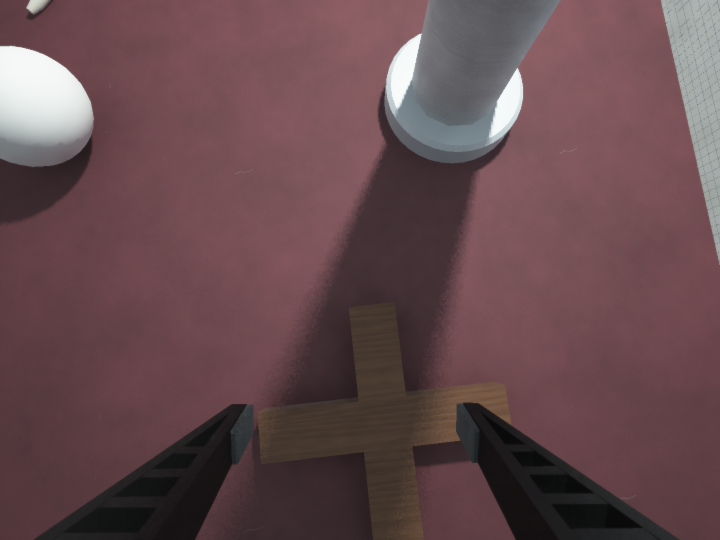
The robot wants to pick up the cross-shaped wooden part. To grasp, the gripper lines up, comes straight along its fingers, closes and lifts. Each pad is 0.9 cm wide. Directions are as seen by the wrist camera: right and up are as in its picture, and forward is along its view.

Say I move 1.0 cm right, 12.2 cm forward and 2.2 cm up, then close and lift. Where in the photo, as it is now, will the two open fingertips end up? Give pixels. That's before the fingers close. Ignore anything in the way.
(321, 310) and (425, 310)

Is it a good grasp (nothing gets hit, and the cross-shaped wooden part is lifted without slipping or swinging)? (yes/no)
yes
